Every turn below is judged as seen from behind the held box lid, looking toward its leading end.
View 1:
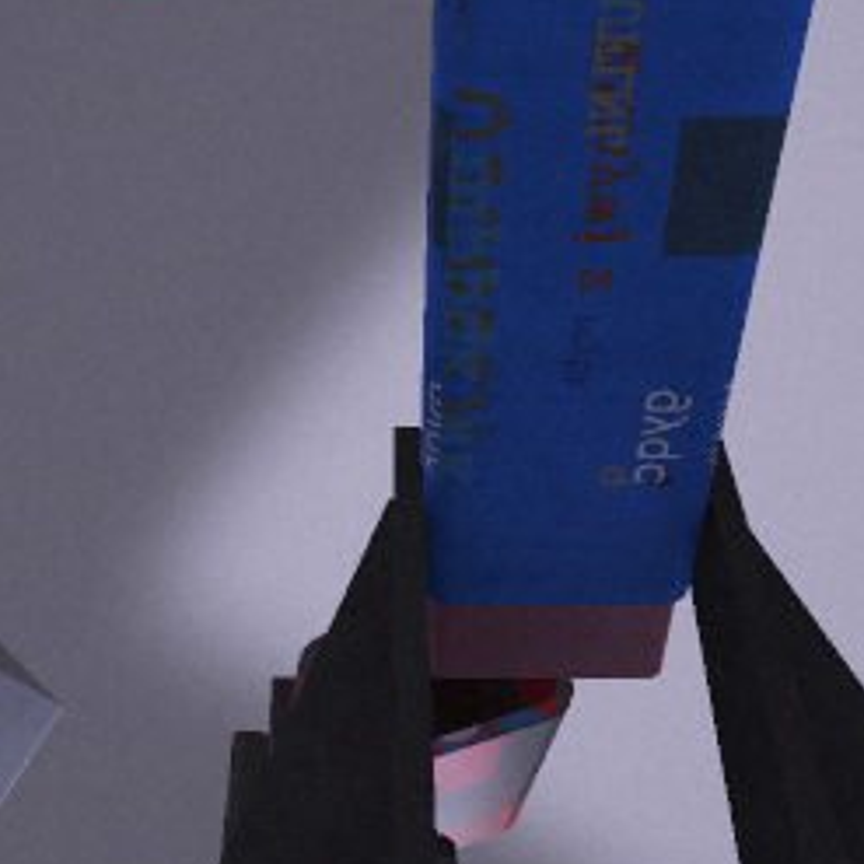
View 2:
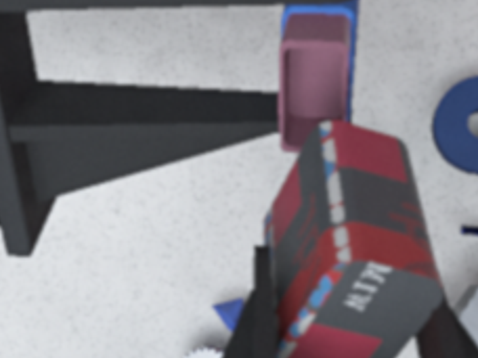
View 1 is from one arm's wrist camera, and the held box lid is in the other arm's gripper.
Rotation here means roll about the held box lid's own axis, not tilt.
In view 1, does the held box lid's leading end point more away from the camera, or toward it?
toward
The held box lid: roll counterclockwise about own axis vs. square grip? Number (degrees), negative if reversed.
-20
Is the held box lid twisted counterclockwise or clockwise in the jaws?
clockwise
